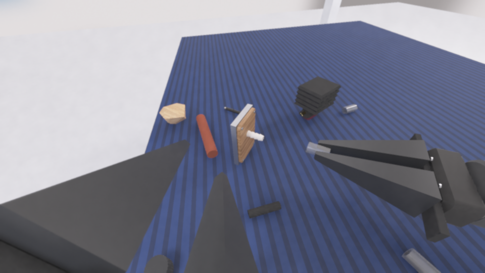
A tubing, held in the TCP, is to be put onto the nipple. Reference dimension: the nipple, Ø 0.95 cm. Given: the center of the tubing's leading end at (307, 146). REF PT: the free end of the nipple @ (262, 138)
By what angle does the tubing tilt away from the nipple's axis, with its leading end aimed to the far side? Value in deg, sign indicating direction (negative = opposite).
3
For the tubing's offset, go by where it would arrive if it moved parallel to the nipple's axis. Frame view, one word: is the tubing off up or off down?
up
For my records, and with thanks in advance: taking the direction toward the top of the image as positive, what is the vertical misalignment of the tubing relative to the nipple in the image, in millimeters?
+7.4 mm
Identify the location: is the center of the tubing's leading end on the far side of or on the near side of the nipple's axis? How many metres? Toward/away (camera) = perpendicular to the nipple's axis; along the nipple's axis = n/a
Unclear from this view: probably between 0.0110 m to the near side and 0.0150 m to the far side. I'd look again from closer, or from another side.
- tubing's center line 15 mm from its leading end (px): (319, 151)
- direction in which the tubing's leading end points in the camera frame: [-0.86, -0.32, 0.40]
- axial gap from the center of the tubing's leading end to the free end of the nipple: 0.0589 m
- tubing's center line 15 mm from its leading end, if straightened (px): (319, 150)
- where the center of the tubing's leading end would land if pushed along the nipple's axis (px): (265, 133)
